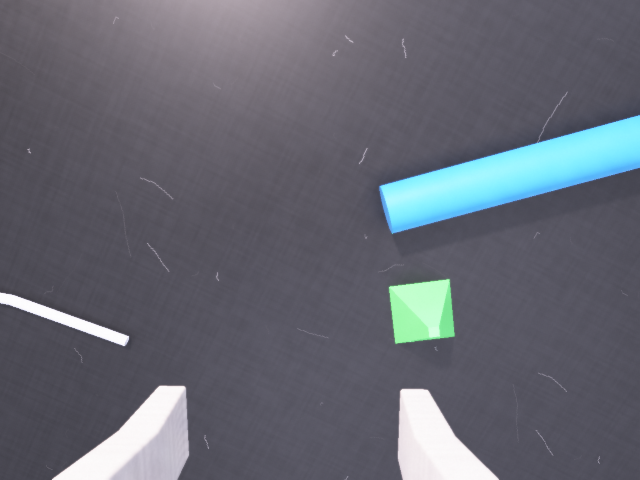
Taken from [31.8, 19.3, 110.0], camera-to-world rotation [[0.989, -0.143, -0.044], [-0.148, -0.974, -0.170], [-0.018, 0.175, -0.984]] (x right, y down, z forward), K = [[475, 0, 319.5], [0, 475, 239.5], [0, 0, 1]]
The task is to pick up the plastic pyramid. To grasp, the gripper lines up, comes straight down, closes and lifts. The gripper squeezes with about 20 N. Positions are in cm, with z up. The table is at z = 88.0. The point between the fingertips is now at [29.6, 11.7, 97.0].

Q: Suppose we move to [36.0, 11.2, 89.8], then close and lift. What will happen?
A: It's held firmly, and lifts cleanly.

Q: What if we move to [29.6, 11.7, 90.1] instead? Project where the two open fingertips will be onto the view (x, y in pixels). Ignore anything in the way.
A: [233, 334] and [376, 336]

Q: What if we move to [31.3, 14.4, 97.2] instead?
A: [223, 330] and [446, 333]

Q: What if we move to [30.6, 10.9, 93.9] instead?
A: [243, 388] and [416, 390]

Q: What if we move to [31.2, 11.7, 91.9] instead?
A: [263, 346] and [419, 348]
